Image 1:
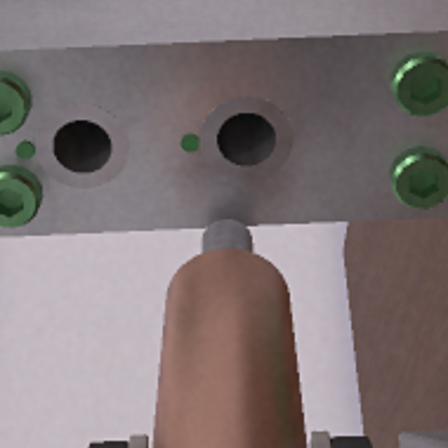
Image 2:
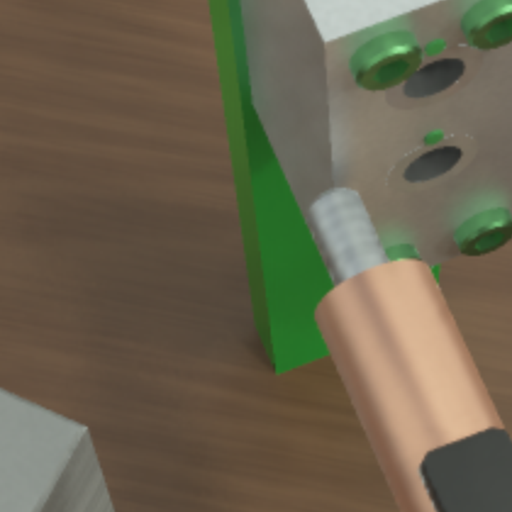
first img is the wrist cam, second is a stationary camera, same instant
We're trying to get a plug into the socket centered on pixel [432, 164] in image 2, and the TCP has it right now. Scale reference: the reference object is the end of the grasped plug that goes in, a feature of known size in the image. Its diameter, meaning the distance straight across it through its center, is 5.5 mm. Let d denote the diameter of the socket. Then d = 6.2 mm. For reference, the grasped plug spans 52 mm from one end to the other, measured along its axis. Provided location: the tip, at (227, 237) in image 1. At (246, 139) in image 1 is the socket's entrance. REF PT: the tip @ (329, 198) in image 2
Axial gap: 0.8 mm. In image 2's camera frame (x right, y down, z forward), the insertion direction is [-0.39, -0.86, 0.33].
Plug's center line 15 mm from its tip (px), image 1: (228, 329)
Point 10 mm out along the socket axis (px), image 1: (249, 188)
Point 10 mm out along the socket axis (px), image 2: (472, 248)
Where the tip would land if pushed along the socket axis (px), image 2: (326, 192)
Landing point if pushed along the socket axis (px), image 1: (227, 233)
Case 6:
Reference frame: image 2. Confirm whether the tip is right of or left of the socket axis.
Left
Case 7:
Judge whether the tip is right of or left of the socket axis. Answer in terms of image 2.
Left
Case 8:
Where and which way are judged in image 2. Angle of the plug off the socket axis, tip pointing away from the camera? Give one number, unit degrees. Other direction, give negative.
0
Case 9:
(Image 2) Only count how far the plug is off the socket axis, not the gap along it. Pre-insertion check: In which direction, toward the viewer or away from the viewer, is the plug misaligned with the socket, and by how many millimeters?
Toward the viewer, 4.5 mm
